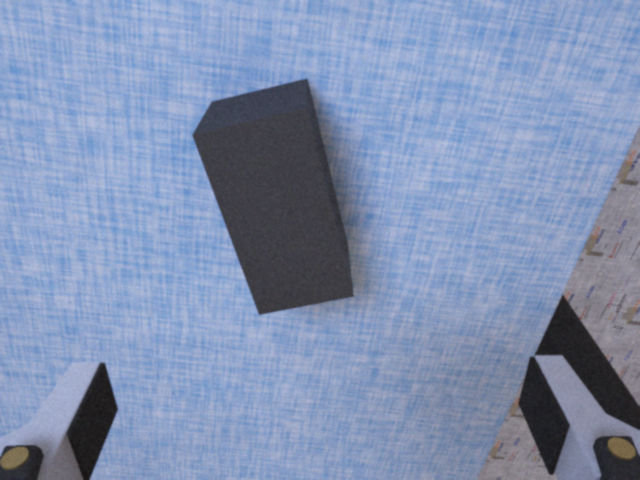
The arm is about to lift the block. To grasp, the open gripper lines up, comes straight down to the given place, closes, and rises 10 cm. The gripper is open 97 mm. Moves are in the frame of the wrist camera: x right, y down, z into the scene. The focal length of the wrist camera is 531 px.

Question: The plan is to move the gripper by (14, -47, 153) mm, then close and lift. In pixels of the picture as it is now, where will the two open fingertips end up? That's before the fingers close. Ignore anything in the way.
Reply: (253, 216) and (438, 214)

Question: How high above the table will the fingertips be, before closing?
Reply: 33 mm

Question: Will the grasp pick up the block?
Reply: No.

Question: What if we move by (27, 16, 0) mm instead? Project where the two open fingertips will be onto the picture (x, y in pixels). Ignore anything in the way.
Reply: (228, 453) and (639, 447)

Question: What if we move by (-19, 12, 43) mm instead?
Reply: (104, 386) and (411, 382)
